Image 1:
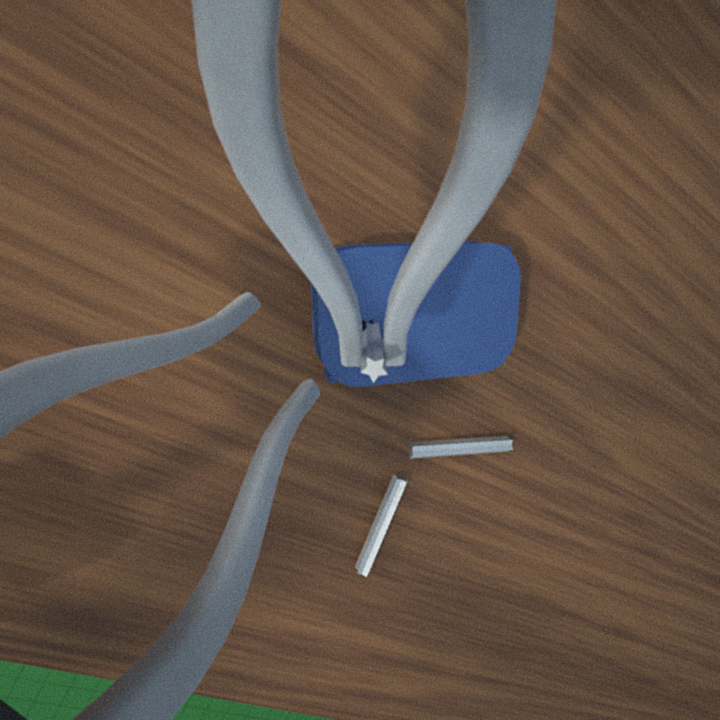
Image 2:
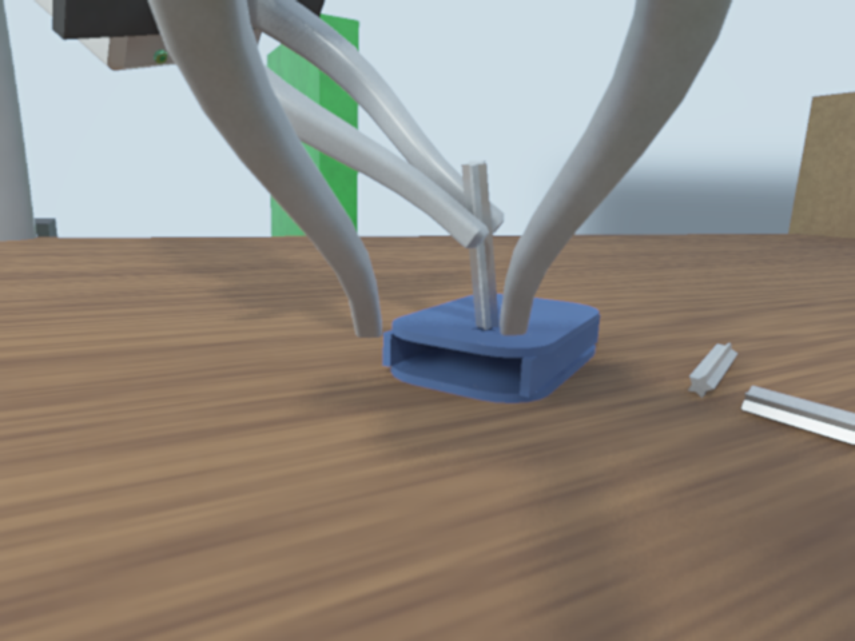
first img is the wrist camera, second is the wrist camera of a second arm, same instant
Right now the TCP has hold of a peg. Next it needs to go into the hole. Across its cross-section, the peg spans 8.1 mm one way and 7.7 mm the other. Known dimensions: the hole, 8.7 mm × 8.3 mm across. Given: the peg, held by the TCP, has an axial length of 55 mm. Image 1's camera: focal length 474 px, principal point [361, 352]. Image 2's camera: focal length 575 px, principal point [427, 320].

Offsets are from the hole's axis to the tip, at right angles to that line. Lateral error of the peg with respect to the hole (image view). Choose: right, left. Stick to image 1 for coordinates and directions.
Right

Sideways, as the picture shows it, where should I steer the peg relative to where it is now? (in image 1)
Further left

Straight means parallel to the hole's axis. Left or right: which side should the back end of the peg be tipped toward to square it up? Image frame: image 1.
Right

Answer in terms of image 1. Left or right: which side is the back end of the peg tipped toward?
Left

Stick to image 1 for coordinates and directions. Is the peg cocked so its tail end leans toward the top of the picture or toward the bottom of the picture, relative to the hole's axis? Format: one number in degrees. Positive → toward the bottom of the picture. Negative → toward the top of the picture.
-1

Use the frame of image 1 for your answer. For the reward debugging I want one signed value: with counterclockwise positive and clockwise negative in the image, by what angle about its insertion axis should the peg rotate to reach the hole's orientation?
5°

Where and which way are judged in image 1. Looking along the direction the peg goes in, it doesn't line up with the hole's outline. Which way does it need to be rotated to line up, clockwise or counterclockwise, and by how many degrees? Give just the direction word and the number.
counterclockwise 5

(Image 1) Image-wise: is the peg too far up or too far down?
Too far down

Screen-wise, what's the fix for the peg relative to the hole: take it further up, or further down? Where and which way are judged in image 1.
Take it further up on the screen.
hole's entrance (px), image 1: [367, 327]
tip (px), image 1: [371, 330]
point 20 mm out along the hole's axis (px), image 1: [382, 339]
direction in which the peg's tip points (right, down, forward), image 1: [0.01, -0.26, 0.97]
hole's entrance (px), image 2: [484, 328]
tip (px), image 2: [488, 324]
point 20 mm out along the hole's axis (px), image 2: [487, 271]
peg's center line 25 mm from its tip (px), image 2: [482, 256]
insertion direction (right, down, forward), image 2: [-0.04, 0.97, 0.22]
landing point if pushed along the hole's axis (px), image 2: [488, 328]
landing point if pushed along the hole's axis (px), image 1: [371, 329]
